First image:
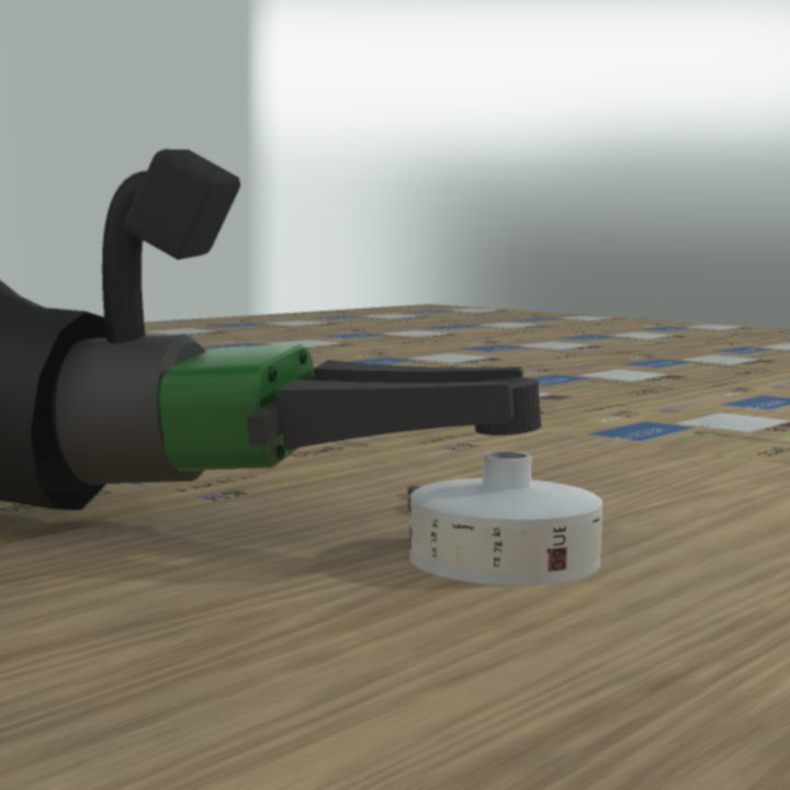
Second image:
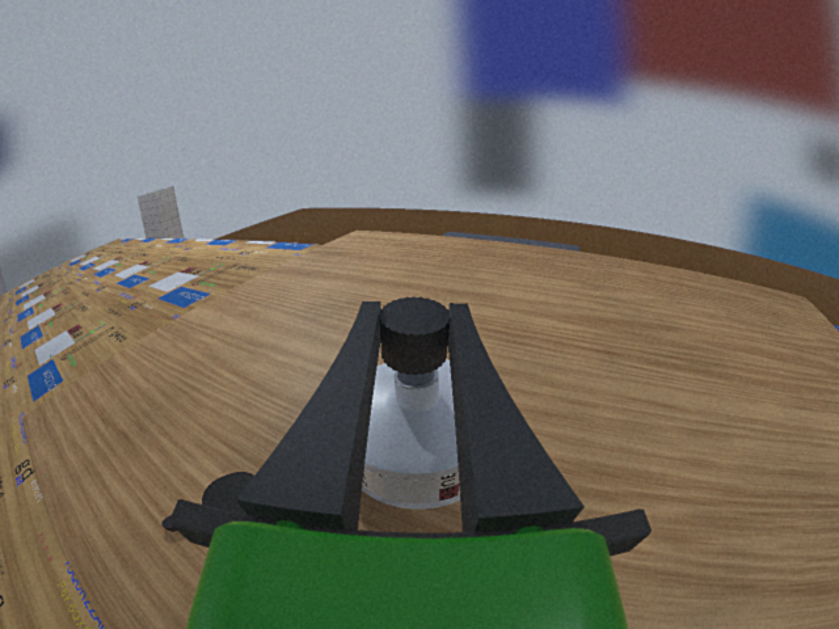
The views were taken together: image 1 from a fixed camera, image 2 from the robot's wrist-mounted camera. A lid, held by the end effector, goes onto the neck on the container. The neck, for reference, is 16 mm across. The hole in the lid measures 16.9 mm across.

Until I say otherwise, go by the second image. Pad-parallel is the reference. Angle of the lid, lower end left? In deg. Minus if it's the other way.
0

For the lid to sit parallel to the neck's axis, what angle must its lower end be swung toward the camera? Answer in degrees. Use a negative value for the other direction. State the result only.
5

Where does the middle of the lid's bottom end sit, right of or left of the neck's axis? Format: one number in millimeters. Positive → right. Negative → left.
-0.2

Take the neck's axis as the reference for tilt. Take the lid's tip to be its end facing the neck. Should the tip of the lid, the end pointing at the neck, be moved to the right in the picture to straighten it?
Yes
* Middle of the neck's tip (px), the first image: (507, 455)
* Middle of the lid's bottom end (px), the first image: (508, 428)
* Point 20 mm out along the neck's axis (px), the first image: (509, 395)
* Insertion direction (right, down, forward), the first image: [-0.02, 0.99, 0.13]
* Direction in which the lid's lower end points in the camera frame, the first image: [0.09, 0.98, 0.18]
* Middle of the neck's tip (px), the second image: (416, 374)
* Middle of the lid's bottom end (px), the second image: (414, 353)
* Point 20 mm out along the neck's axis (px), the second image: (413, 323)
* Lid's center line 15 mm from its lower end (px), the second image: (414, 314)
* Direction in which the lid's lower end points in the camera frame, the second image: [-0.02, 0.84, 0.54]
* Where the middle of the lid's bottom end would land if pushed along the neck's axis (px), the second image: (415, 374)
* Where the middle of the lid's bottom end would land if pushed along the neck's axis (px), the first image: (507, 455)

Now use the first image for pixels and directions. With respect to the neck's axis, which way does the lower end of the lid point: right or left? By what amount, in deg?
Right, 6 degrees

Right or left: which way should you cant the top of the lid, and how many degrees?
Right, 6 degrees
